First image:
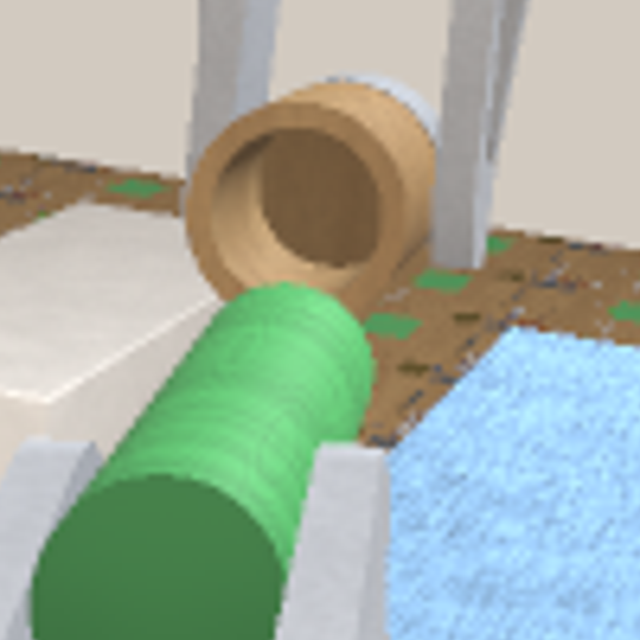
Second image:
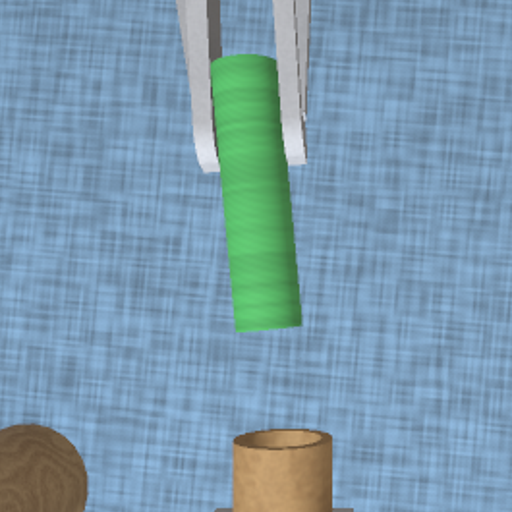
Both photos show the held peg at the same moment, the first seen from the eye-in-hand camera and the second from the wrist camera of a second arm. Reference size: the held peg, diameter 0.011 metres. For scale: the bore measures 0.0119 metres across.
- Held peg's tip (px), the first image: [283, 373]
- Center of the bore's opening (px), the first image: [296, 215]
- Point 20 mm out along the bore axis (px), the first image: [226, 263]
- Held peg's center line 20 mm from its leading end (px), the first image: [236, 460]
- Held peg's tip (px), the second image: [269, 328]
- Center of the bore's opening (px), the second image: [283, 438]
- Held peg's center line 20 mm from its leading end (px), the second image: [258, 207]
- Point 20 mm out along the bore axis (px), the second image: [282, 310]
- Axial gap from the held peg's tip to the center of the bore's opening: 16.7 mm
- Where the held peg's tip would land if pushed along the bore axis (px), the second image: [269, 429]
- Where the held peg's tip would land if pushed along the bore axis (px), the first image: [336, 321]
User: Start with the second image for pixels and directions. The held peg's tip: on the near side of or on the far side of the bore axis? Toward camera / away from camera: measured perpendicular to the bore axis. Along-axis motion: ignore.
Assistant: Far side
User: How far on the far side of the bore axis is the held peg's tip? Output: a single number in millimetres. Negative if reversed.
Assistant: +7.4
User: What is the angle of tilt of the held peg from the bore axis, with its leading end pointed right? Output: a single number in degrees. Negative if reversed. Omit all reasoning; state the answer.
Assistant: +5
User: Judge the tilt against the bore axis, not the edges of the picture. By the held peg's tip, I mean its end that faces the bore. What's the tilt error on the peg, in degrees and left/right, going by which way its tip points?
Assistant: 5° right
